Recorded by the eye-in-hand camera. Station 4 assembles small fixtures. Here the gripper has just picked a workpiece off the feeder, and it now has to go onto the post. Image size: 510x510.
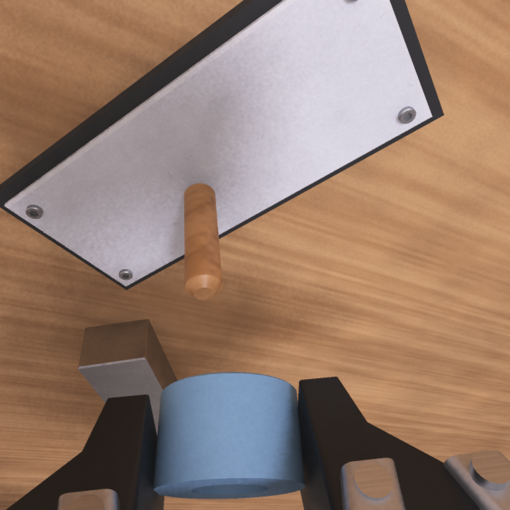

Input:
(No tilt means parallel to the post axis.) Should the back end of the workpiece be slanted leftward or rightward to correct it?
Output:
It should be slanted rightward.

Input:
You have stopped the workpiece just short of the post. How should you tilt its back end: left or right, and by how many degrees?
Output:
Right, 4°

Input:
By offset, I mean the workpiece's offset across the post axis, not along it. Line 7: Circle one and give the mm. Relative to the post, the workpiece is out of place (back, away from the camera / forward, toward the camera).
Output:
Forward, toward the camera, 1.6 mm

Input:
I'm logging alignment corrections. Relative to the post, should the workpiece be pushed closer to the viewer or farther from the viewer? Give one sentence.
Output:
It should be pushed farther from the viewer.

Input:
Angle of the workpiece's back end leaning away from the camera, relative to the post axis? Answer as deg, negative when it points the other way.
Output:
8

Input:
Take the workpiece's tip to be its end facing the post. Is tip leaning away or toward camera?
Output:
toward

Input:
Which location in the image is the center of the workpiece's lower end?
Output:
[229, 395]

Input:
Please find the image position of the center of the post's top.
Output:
[204, 294]

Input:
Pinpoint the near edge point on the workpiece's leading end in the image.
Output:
[228, 371]

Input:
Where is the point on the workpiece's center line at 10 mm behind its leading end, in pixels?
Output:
[229, 455]

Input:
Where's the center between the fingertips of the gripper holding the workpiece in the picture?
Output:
[228, 433]

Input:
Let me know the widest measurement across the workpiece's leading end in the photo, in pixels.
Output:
135

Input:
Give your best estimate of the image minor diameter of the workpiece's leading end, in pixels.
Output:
42

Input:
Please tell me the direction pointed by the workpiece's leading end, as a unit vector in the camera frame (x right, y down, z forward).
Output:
[-0.03, -0.82, 0.56]

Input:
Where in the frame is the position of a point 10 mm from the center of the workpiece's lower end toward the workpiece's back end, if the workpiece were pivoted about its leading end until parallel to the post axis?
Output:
[233, 452]

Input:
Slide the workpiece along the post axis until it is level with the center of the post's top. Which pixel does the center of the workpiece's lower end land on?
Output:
[221, 288]
